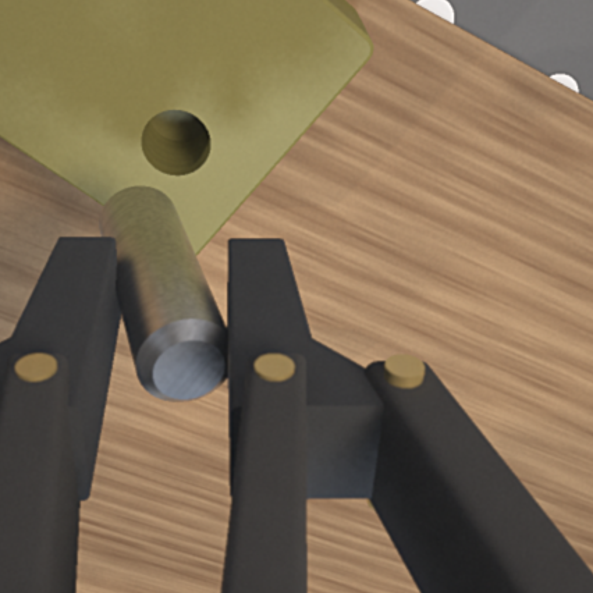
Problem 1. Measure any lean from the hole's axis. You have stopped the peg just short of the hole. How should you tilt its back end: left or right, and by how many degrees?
Left, 12.8°
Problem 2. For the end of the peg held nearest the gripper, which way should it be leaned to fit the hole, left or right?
left
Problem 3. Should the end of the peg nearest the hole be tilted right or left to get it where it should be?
right
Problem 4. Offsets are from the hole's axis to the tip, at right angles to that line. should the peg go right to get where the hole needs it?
yes
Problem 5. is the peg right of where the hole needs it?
no
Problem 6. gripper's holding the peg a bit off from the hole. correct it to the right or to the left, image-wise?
to the right
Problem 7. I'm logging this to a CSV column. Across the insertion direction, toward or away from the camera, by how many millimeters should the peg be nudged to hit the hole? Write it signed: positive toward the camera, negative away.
3
